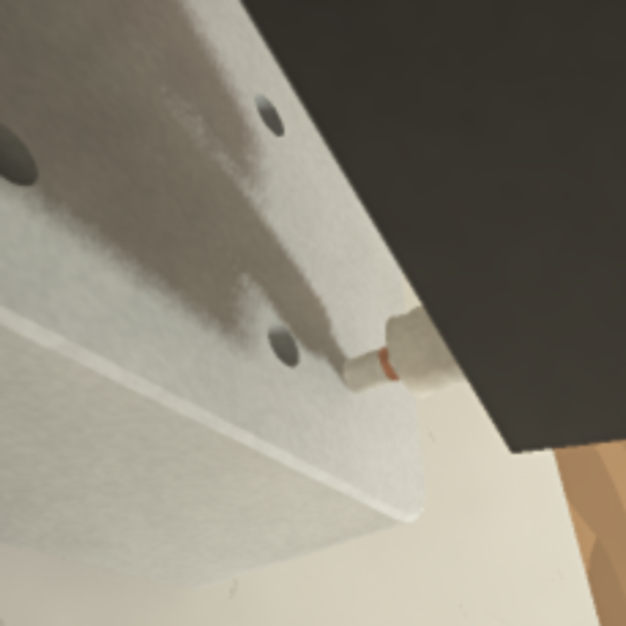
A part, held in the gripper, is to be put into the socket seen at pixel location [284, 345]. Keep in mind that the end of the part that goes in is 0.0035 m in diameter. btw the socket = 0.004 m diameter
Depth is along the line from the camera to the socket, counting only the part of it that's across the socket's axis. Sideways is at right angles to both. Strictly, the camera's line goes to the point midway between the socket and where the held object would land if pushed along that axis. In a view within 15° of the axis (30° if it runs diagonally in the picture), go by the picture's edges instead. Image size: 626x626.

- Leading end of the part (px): (352, 377)
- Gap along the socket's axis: 0.2 mm
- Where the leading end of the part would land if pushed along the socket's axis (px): (351, 378)
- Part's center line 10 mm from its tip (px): (436, 347)

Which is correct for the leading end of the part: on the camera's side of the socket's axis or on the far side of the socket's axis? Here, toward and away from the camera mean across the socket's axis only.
Far side

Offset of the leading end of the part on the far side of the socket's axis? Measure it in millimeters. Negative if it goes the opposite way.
8.5
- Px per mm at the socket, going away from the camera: 6.0
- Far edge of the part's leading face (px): (360, 373)
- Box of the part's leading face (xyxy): [341, 360, 363, 394]
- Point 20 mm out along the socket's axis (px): (476, 261)
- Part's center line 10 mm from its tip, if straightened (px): (435, 343)
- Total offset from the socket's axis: 9.9 mm
